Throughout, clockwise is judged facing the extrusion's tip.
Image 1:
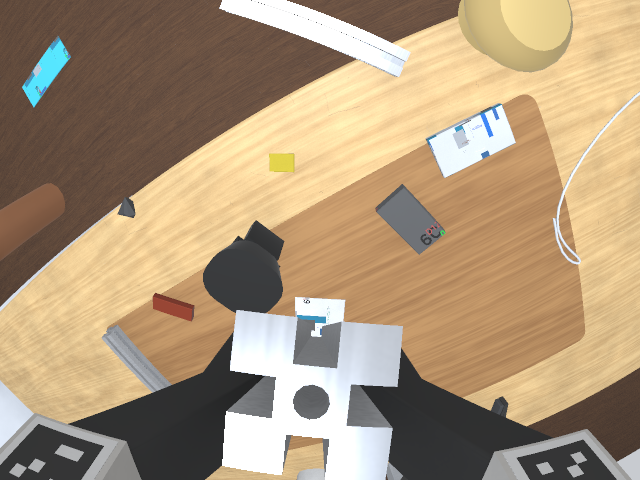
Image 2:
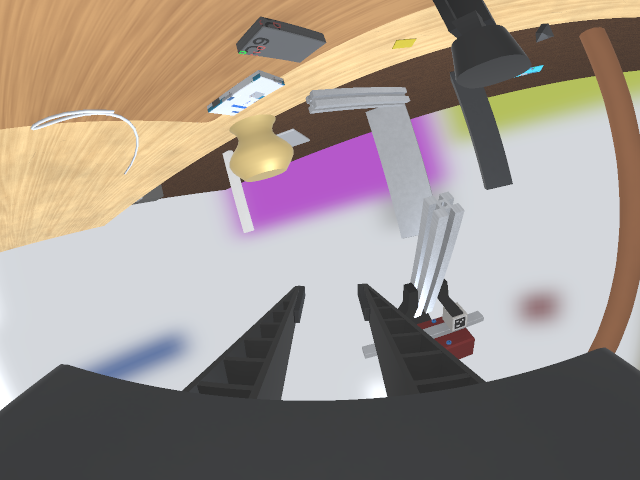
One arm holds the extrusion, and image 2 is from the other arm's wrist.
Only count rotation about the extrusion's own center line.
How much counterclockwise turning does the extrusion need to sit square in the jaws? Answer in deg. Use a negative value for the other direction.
-4
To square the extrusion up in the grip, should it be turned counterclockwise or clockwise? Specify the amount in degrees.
clockwise, 4°
